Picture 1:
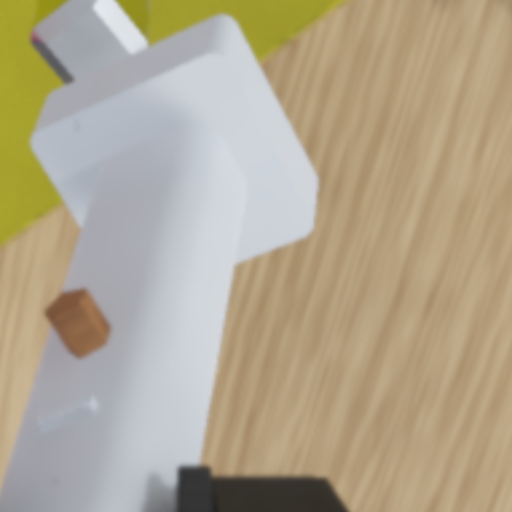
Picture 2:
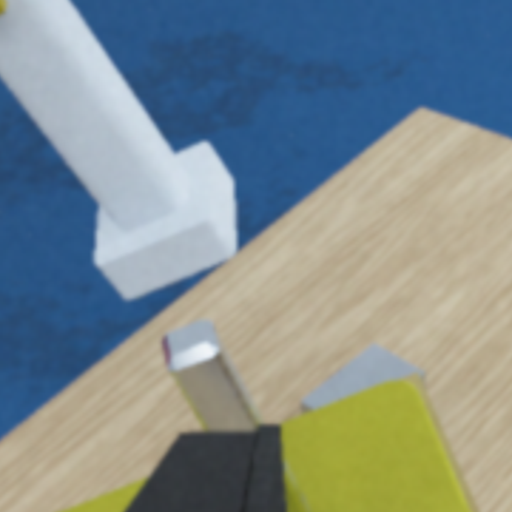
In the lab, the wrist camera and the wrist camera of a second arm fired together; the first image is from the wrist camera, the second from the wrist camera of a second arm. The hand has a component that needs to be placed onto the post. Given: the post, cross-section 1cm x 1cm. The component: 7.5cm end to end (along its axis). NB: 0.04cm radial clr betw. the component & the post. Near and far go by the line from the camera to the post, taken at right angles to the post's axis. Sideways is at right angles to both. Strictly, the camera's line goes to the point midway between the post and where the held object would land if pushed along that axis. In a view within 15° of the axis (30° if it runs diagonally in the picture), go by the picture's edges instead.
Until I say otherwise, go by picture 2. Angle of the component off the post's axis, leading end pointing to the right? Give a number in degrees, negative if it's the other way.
7
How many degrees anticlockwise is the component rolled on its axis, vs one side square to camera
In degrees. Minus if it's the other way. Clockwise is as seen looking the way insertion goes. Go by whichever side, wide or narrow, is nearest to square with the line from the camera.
-22
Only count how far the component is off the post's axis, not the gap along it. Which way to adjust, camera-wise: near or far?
Far.
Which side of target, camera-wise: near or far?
Near.
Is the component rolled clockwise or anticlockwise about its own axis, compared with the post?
Clockwise
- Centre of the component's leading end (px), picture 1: [182, 141]
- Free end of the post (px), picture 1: [88, 49]
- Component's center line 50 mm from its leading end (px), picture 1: [103, 467]
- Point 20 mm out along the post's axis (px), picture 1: [79, 126]
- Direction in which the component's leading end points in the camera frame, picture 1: [0.19, -0.62, 0.76]
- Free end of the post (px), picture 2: [185, 338]
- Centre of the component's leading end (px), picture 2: [180, 239]
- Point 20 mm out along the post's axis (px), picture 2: [139, 256]
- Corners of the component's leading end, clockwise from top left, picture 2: [127, 223], [233, 177], [237, 256], [124, 303]
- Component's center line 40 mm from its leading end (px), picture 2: [31, 33]
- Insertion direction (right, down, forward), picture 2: [0.27, 0.62, 0.74]
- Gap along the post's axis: 24.4 mm
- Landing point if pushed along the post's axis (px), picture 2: [233, 341]
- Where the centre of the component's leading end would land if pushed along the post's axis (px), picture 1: [181, 44]
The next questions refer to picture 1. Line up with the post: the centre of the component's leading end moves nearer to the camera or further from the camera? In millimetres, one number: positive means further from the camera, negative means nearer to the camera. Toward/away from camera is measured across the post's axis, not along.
0.9
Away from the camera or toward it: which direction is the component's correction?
Away from the camera.
